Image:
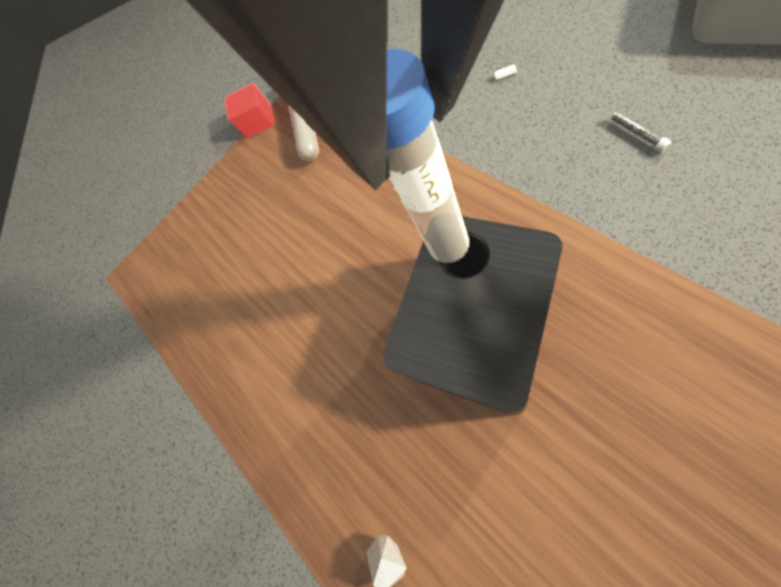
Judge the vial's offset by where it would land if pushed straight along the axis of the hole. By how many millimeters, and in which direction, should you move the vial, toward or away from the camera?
8.6 mm toward the camera

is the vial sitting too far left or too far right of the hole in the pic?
too far left
